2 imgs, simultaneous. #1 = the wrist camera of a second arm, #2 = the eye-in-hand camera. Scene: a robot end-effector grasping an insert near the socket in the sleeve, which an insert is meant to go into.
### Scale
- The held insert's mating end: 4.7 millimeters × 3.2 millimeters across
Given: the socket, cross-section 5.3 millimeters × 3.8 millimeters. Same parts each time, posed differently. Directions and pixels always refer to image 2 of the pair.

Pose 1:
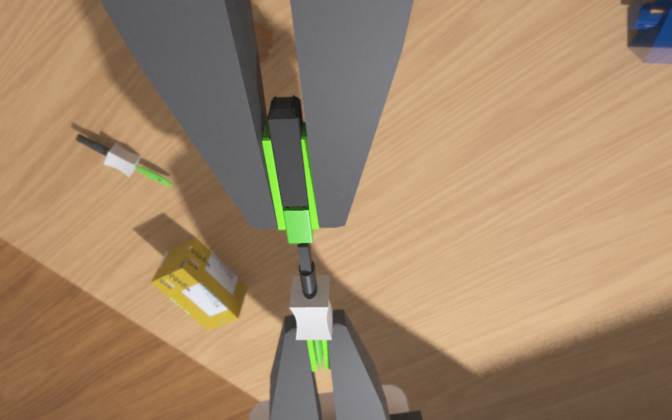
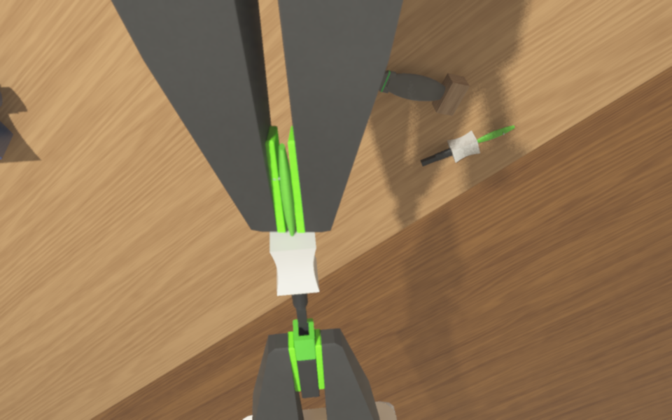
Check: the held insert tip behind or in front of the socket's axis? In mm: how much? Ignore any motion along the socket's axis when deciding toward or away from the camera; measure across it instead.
0 mm
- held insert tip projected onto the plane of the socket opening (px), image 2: (303, 328)
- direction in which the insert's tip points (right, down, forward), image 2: [0.02, 0.73, 0.68]

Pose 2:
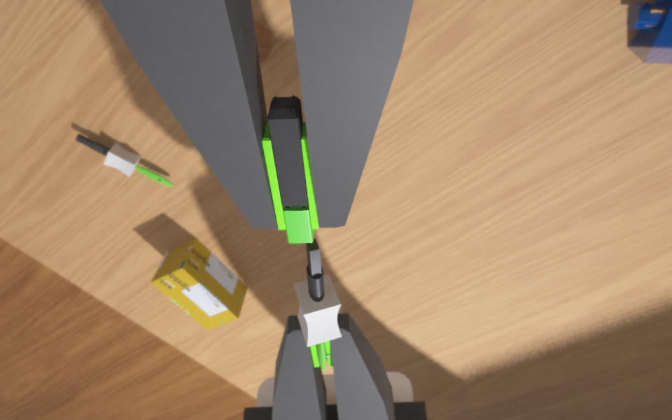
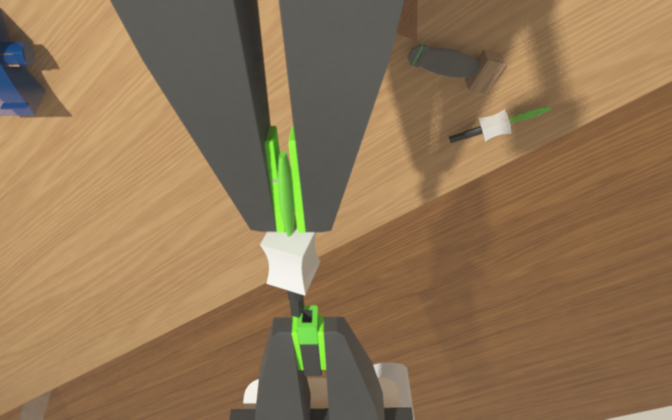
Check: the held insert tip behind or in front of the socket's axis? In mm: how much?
0 mm
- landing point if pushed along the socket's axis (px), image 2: (298, 318)
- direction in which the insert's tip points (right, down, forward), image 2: [-0.01, 0.67, 0.74]

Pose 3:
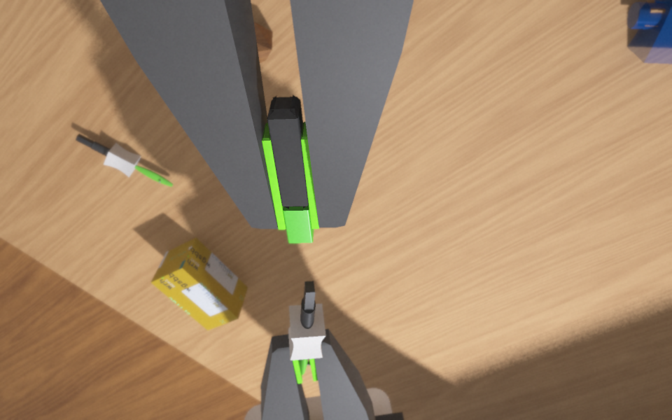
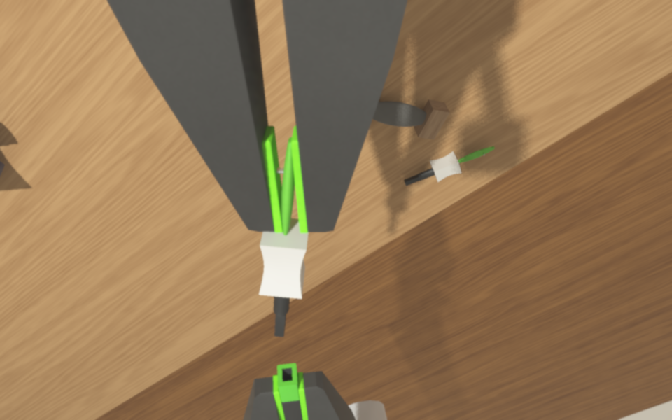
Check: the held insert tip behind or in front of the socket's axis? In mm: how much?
behind, 1 mm
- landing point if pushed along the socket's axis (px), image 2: (287, 371)
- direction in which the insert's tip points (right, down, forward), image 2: [-0.11, 0.79, 0.60]

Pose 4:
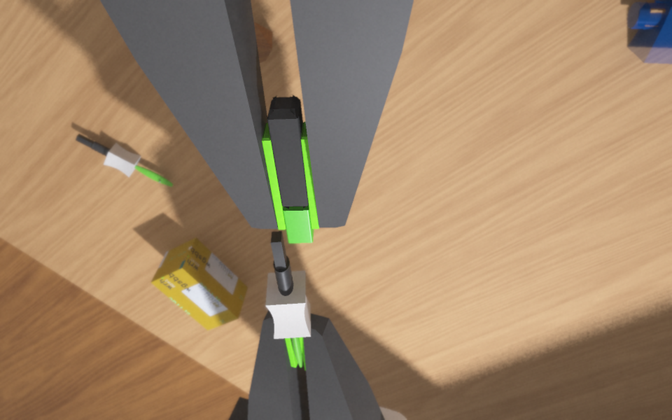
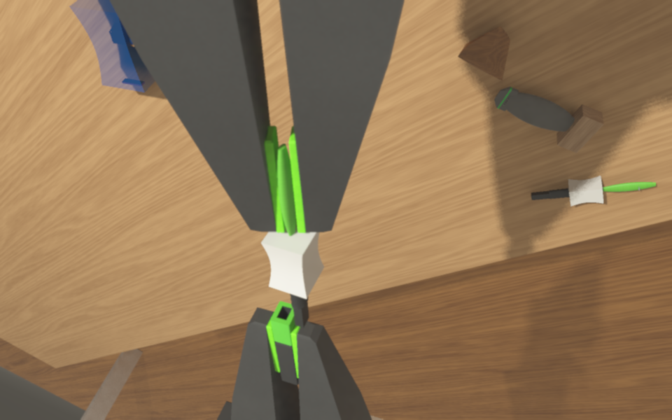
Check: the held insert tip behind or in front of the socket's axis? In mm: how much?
in front, 5 mm
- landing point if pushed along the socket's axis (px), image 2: (302, 321)
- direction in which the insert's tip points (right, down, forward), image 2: [0.02, 0.73, 0.68]

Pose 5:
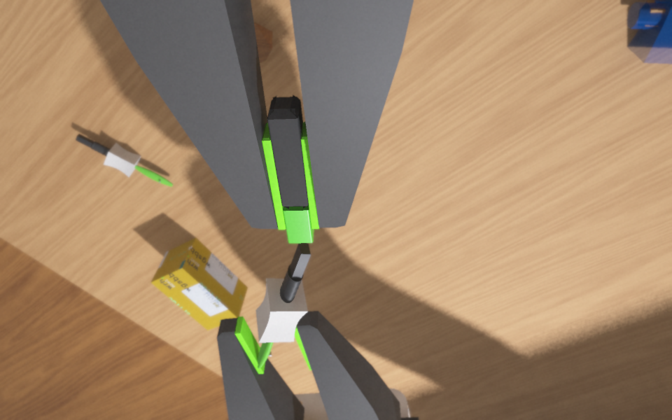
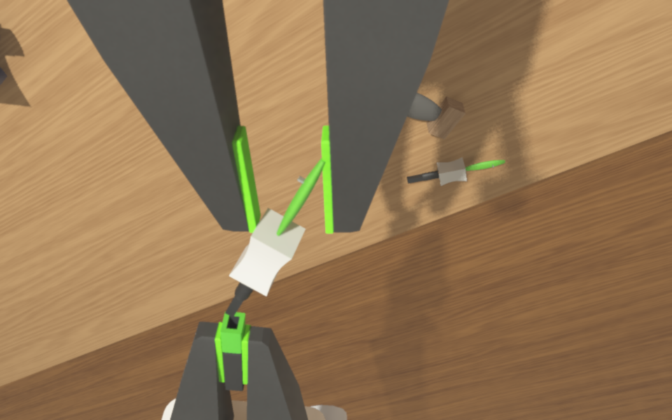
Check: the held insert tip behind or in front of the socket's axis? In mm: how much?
0 mm
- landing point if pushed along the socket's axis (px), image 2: (232, 322)
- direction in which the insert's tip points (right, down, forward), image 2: [-0.45, 0.64, 0.63]
